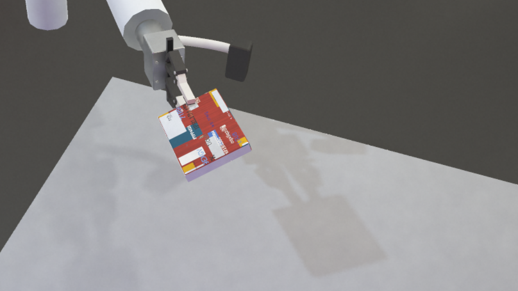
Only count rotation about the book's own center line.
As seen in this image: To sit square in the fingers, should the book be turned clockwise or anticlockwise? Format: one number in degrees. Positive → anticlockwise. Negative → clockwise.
-20
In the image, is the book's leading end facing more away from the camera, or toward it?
toward
